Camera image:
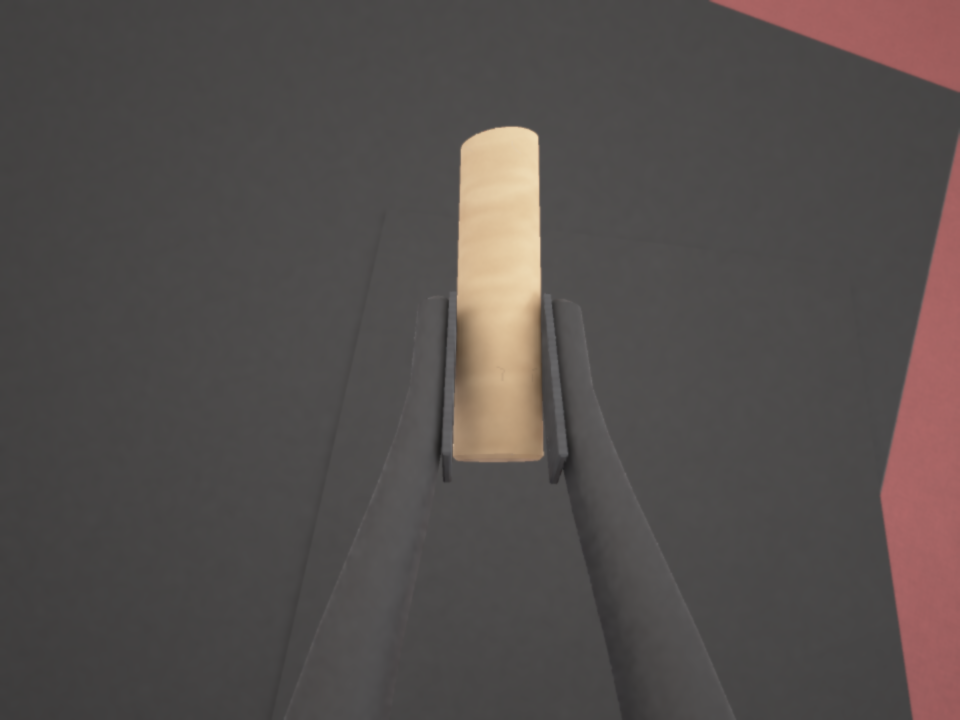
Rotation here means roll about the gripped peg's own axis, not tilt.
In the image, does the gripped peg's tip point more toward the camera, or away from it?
Away
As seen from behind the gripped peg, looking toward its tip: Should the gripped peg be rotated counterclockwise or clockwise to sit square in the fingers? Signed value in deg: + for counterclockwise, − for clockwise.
-22
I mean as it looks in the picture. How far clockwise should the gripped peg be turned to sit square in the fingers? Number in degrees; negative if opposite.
22
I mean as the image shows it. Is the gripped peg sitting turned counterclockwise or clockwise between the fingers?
Counterclockwise
